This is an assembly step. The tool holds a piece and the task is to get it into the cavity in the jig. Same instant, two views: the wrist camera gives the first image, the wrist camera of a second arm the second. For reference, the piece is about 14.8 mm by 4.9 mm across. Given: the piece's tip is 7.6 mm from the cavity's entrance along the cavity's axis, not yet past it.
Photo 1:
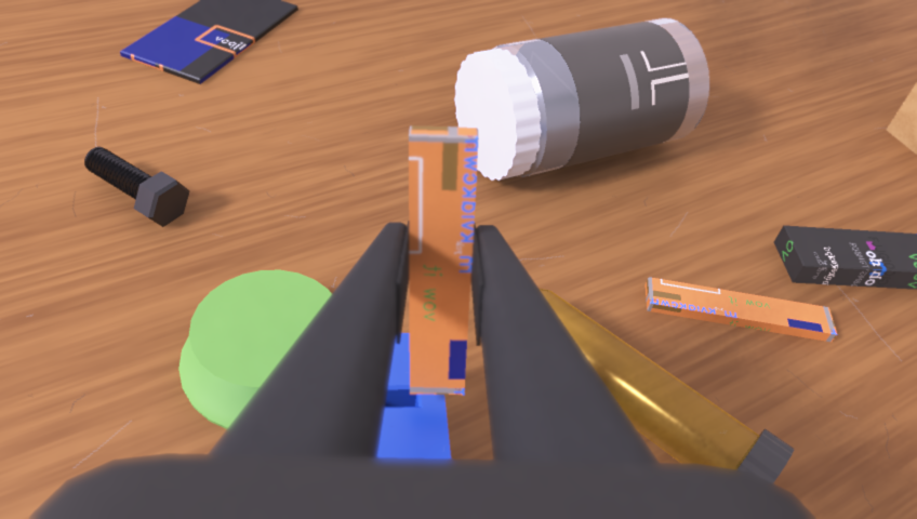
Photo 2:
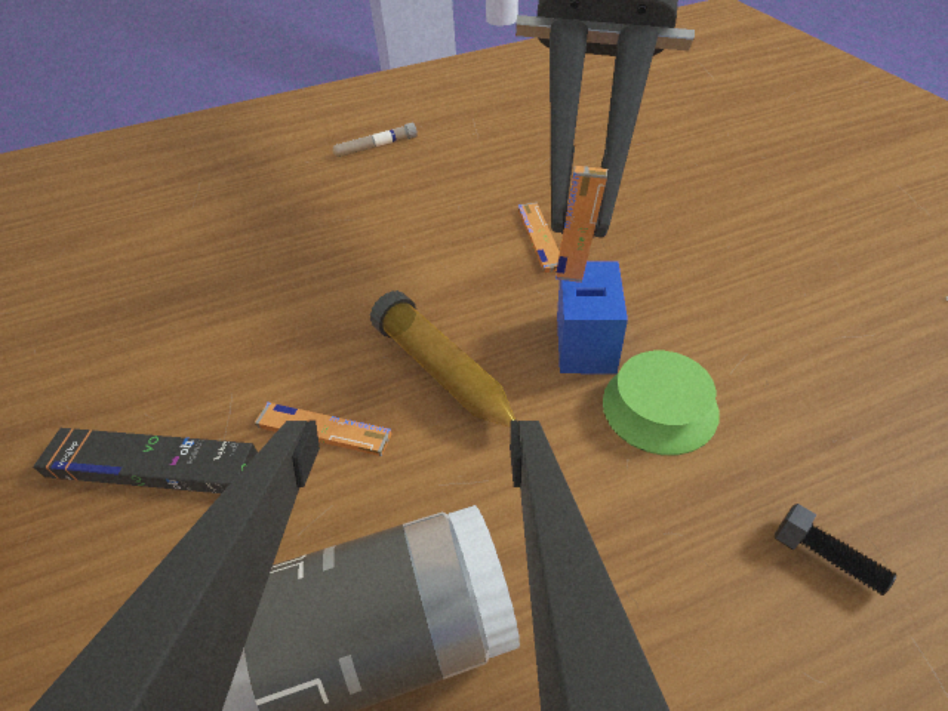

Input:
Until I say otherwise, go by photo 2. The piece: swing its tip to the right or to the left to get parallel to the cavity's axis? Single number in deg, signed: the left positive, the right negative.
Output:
-4.5
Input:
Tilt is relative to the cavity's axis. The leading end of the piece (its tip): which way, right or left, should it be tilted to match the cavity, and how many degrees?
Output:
Right, 4.5°
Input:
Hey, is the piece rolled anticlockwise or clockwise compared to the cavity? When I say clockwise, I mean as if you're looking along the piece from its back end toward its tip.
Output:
Clockwise
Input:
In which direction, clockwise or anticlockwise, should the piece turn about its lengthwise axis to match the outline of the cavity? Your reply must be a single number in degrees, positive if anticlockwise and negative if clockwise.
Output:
6.2
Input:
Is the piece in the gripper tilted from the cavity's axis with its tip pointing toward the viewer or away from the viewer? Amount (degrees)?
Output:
Away, 10.7°
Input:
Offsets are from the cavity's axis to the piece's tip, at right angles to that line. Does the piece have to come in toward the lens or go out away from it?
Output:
in
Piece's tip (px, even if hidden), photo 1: [437, 389]
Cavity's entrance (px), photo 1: [390, 396]
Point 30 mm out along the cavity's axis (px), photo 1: [395, 330]
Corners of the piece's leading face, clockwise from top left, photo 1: [412, 383], [462, 384], [462, 394], [411, 393]
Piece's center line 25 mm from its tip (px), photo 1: [439, 318]
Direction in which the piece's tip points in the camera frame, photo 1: [-0.04, 0.82, 0.58]
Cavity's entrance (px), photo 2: [590, 291]
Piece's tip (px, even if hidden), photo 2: [568, 277]
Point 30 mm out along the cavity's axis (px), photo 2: [595, 248]
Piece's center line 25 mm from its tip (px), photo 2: [574, 248]
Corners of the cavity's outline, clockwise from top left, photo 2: [575, 288], [604, 288], [605, 295], [576, 295]
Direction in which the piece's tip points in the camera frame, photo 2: [0.01, 0.51, 0.86]
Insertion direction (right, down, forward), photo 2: [0.05, 0.66, 0.75]
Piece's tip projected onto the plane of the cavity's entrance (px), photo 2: [567, 288]
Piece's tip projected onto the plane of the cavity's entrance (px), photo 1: [434, 404]
